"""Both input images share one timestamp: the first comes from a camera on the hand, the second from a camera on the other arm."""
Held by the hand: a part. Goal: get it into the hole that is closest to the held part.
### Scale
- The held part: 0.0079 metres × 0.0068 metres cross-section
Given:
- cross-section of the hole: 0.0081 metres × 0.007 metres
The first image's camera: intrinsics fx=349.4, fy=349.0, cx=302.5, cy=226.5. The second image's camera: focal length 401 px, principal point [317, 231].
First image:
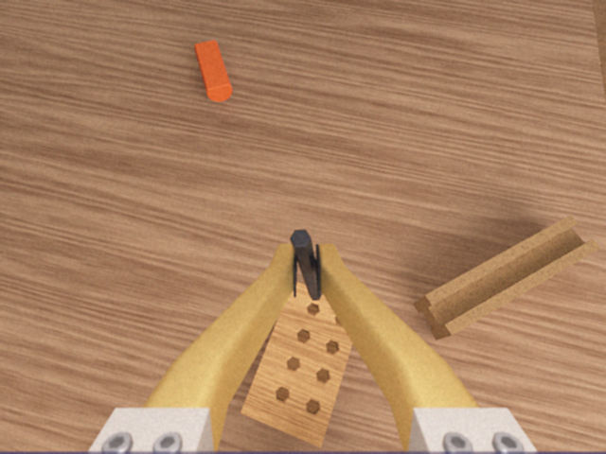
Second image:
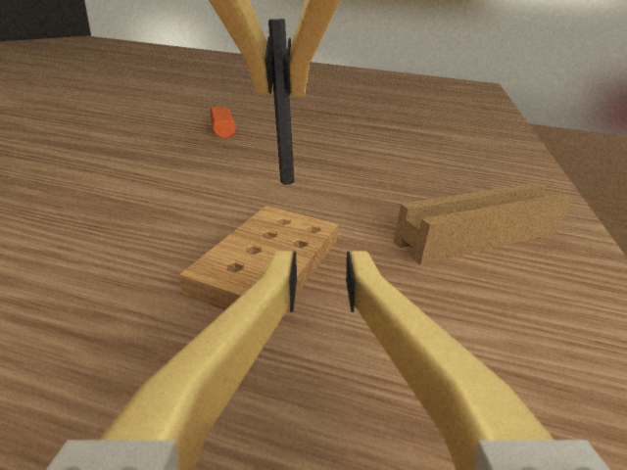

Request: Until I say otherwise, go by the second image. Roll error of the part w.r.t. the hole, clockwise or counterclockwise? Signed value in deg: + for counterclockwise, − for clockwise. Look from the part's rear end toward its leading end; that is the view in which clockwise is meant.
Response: 21
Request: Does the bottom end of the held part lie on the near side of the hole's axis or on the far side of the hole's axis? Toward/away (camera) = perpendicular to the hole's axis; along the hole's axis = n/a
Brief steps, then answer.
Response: Leading end at [287, 182], hole at [283, 221]
Gap along the axis ≈ 22.4 mm
Pushed straight in, it lands at [286, 218]
Its miss has a component of 2.8 px to the far side
Scale that way ≈ 0.82 px/mm
Offset = 2.8 / 0.82 = 3.4 mm
Final answer: Far side
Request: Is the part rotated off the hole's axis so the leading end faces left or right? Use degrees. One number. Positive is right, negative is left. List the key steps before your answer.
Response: Leading end at [287, 182]
50 mm back along its center line: [281, 88]
If it were straight, that would be at [291, 89]
The difference has a component of 9.9 px left
At about 2.02 px/mm, that's 9.9 / 2.02 = 4.9 mm
Its rear end leans asin(4.9 / 50) = 6° that way, so its leading end points right
Final answer: 6
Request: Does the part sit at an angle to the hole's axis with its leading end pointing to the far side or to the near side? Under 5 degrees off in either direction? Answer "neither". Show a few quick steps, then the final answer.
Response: If it were straight, the part would be seen about 67° from end-on
It's seen about 69° from end-on
Its rear end leans 69 - 67 = 2° to the far side, so its leading end points to the near side
Final answer: neither
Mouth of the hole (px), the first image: [312, 308]
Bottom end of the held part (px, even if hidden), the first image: [315, 294]
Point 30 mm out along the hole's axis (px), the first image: [314, 298]
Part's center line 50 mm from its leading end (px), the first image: [307, 265]
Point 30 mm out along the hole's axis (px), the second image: [285, 172]
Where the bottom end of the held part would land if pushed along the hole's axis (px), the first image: [314, 302]
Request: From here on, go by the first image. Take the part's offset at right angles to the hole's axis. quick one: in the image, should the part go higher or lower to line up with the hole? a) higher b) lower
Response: b
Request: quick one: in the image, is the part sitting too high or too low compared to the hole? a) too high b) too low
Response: a
